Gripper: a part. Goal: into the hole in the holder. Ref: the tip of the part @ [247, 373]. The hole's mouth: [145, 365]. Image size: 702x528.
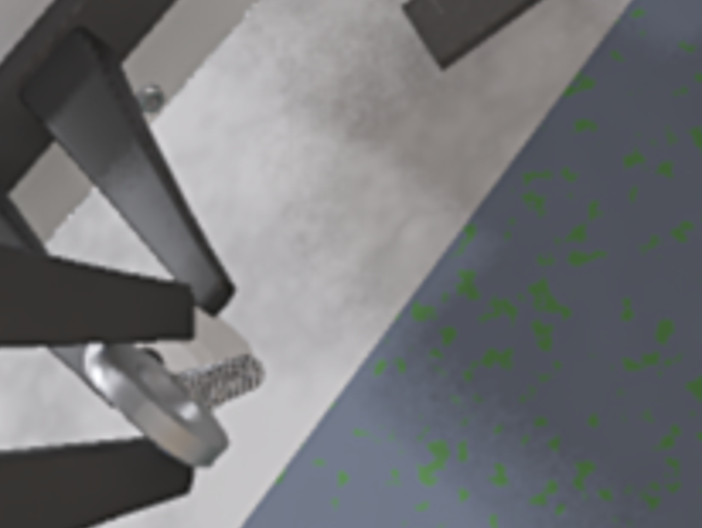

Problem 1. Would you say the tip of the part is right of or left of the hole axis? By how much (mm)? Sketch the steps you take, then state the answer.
Tip at [247, 373], hole at [145, 365]
Gap along the axis ≈ 10.4 mm
Pushed straight in, it lands at [264, 367]
Its miss has a component of 119.0 px right
Scale that way ≈ 8.7 px/mm
Offset = 119.0 / 8.7 = 13.7 mm
So: Right, 13.7 mm
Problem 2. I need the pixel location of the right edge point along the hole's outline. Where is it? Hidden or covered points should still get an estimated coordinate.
[164, 366]
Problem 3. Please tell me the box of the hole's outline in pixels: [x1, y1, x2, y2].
[127, 346, 164, 385]
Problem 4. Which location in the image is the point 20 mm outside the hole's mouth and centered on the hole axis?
[94, 377]
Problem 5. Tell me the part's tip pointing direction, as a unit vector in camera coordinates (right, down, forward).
[0.16, 0.02, 0.99]
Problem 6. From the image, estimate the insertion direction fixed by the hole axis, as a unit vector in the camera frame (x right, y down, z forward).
[0.16, 0.02, 0.99]
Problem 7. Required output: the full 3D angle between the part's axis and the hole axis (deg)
0 degrees
